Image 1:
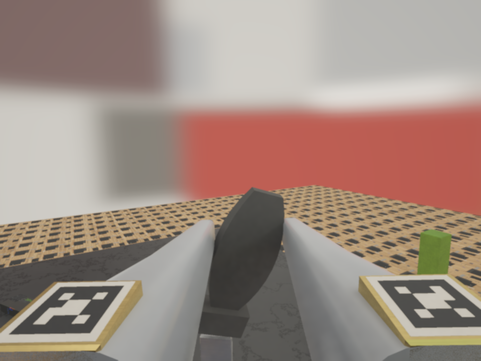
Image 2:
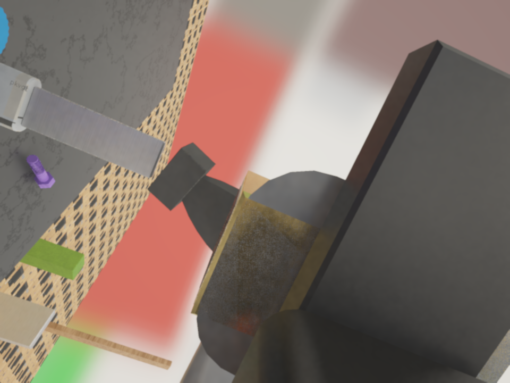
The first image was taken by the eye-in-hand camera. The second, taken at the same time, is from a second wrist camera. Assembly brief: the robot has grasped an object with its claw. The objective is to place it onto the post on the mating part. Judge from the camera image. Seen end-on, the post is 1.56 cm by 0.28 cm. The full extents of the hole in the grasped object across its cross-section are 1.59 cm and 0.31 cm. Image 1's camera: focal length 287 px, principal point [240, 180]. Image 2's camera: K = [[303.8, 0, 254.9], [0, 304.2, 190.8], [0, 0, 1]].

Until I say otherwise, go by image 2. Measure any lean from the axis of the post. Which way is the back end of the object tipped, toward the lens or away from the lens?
Toward the lens

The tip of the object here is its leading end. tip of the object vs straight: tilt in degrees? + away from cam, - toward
+2°

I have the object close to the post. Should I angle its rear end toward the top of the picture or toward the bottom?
Top

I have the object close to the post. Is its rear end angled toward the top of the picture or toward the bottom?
Bottom
